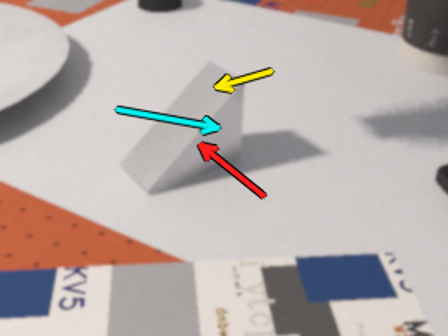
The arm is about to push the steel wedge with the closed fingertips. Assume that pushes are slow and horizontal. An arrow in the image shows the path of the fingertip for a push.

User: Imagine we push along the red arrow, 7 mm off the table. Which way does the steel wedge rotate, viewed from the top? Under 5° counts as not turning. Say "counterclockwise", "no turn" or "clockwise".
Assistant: counterclockwise
